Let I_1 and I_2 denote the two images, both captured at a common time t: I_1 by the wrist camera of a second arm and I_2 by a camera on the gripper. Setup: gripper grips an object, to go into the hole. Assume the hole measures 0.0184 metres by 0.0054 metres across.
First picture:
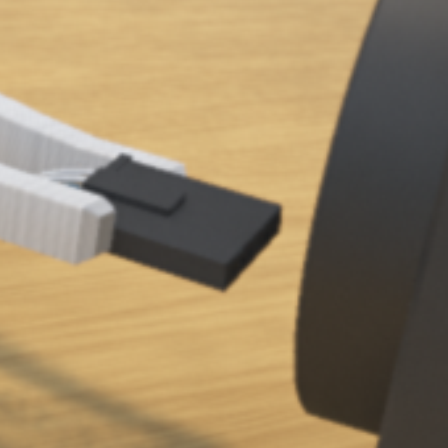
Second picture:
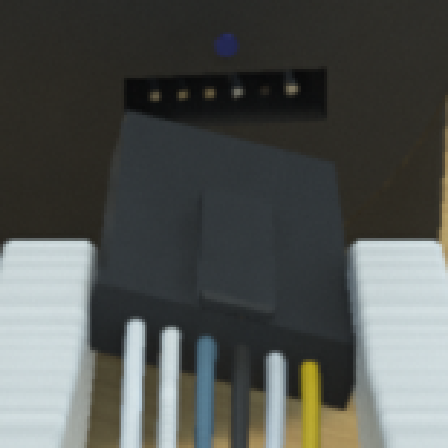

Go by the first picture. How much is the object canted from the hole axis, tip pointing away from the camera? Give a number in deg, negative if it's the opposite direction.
-6
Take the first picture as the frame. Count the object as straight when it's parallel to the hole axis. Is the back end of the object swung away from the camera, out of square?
Yes
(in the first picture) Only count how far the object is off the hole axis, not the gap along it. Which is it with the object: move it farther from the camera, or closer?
Move it closer to the camera, 2 mm.
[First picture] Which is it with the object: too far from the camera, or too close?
Too far from the camera, 2 mm.
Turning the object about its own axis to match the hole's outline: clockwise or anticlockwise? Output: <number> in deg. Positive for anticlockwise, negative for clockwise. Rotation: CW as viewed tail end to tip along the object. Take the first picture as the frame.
+16
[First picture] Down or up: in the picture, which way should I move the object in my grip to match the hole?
down
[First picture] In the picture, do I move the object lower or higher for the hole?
Move it lower in the picture.
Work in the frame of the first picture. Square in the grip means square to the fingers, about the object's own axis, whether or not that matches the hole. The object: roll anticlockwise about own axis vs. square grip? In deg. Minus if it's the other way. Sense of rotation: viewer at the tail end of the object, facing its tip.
-16
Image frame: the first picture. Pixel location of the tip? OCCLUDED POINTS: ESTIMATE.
[255, 248]
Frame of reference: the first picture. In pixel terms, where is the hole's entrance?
[336, 277]
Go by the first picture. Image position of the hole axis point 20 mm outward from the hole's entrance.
[203, 242]
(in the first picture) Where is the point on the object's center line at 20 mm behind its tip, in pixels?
[135, 210]
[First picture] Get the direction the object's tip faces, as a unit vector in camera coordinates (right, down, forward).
[0.82, 0.31, -0.47]
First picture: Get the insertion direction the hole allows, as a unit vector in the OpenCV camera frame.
[0.88, 0.27, -0.38]
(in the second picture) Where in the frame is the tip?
[223, 160]
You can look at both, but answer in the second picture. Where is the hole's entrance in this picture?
[226, 99]
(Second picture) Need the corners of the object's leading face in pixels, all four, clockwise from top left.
[126, 108], [334, 161], [317, 211], [111, 160]
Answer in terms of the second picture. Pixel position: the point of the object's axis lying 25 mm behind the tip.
[223, 322]
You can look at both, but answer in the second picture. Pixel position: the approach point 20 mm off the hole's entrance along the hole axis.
[256, 206]
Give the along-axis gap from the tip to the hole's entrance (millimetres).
13 mm
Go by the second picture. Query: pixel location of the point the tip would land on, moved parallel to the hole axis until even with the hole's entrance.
[206, 95]
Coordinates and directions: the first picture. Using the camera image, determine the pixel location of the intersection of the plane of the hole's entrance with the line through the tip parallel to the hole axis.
[340, 271]
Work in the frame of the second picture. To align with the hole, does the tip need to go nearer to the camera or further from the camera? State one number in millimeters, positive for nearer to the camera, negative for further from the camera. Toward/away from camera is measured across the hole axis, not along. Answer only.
-1
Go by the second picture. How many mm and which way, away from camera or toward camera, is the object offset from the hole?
1 mm toward the camera.
